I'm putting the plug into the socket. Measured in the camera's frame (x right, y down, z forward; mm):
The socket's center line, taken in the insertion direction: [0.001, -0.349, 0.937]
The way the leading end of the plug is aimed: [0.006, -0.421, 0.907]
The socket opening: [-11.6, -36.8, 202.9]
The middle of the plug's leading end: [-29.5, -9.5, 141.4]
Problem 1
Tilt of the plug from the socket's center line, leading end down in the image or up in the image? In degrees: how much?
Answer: Up, 4 degrees
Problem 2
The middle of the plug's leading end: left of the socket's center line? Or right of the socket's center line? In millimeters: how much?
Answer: Left, 17.8 mm
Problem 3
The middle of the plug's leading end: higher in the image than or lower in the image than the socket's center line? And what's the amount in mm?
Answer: Lower, 4.1 mm
